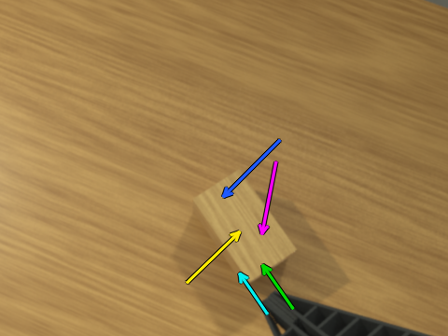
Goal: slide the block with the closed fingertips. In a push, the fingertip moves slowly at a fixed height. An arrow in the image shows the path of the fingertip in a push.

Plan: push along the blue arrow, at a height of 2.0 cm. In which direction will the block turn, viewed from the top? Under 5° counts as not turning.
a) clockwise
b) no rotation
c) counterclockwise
c
